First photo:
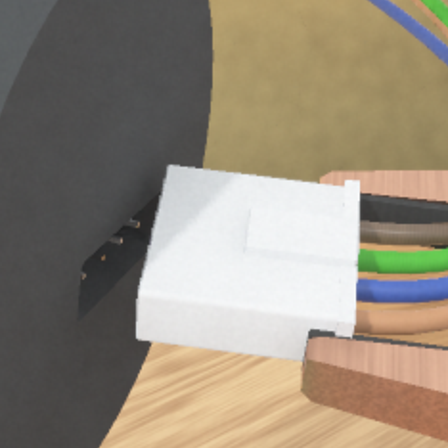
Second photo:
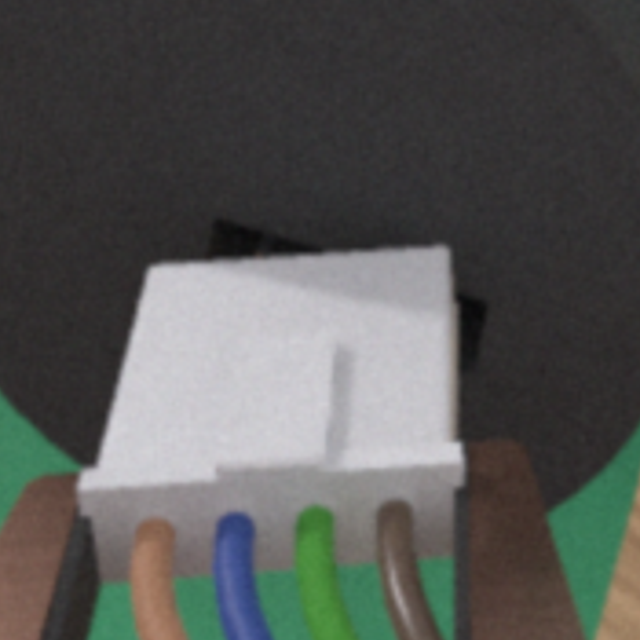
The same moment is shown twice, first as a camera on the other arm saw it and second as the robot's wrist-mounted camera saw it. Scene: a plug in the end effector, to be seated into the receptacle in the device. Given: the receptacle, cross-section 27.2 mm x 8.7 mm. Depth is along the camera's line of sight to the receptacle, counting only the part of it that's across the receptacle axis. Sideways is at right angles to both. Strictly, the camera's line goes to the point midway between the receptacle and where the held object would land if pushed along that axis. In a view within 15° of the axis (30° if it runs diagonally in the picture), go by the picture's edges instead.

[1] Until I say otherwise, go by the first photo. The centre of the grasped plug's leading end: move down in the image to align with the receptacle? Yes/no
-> yes
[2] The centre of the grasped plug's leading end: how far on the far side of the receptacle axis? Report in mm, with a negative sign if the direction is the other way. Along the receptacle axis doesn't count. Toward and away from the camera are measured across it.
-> -3.9
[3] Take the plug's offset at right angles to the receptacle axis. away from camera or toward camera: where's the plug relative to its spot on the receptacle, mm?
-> toward camera, 3.9 mm
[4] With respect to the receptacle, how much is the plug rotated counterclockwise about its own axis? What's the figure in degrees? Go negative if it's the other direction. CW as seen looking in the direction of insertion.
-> 13
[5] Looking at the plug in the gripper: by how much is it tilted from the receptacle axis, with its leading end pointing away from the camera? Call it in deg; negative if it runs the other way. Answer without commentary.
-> -12
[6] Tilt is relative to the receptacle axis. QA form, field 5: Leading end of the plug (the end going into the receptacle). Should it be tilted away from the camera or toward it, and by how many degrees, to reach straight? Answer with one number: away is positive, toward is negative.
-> 12°
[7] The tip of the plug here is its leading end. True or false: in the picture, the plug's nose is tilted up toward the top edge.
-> False
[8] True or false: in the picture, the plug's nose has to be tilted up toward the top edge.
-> True
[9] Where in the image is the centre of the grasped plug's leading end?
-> (152, 248)
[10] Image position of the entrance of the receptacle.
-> (122, 252)
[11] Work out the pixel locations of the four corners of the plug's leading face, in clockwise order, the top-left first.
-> (167, 161), (164, 211), (135, 342), (137, 292)
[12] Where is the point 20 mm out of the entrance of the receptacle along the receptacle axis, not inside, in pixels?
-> (261, 293)
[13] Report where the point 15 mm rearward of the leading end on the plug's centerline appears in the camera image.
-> (265, 263)
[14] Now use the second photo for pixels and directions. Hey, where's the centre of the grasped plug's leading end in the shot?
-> (304, 294)
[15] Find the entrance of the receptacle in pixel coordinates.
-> (343, 296)
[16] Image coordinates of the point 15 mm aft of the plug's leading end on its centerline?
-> (289, 414)
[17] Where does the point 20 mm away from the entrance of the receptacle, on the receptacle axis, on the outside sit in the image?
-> (265, 450)
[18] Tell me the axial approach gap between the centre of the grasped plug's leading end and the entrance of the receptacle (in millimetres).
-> 5.1
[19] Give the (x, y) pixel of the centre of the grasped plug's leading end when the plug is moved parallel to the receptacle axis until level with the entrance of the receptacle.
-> (322, 259)
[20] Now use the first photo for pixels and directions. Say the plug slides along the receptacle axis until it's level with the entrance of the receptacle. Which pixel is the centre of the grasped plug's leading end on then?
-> (117, 238)
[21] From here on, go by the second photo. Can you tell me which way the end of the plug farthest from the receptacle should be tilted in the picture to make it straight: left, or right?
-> Left
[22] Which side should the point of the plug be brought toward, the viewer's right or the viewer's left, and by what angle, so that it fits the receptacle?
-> The viewer's right, 14°
